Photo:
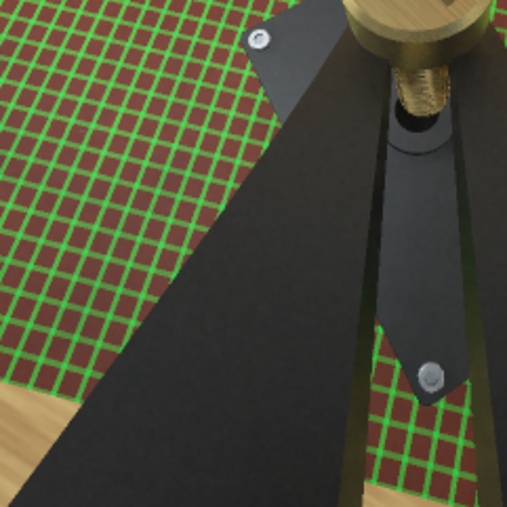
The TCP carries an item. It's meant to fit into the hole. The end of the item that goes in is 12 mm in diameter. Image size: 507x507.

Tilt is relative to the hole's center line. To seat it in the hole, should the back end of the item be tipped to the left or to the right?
right

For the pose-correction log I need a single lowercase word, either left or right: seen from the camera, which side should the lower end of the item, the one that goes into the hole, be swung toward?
left

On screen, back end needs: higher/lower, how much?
Lower, 7.4°

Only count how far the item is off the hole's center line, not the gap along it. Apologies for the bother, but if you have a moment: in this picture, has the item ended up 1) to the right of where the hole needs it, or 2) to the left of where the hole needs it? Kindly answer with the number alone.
1

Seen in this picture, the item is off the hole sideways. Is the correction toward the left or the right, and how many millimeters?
Toward the left, 0.9 mm
